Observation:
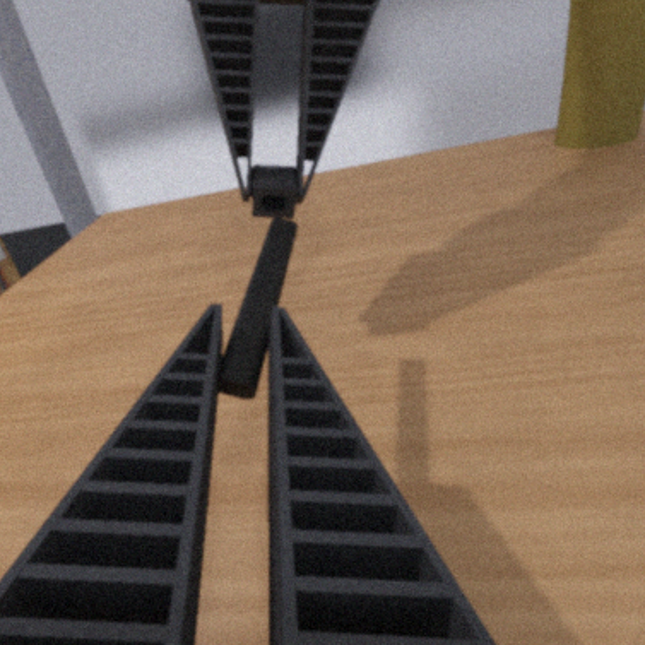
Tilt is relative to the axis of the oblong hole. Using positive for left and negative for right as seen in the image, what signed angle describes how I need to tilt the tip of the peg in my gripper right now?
10.1°
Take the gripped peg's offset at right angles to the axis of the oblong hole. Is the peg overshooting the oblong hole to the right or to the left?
right
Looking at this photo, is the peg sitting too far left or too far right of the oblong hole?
It's sitting too far right.
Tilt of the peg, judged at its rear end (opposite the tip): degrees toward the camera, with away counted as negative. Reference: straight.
1.8°
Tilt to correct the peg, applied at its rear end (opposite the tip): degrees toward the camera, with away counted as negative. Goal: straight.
-1.8°
